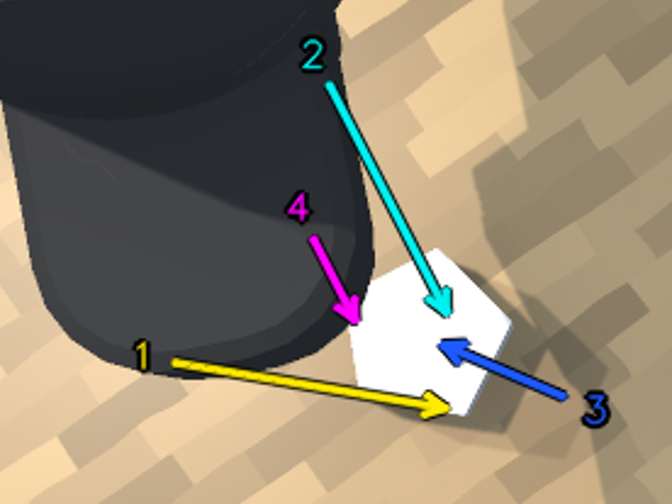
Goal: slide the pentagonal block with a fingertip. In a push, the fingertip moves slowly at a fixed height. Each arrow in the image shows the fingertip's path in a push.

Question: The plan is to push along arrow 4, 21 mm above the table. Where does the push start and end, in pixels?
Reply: From [313, 238] to [354, 320]

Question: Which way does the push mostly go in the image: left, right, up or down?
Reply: down

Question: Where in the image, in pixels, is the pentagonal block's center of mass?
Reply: [427, 338]

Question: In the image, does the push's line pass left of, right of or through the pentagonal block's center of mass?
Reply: Left of it

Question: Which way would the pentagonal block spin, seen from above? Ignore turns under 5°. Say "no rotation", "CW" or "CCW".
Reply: CCW
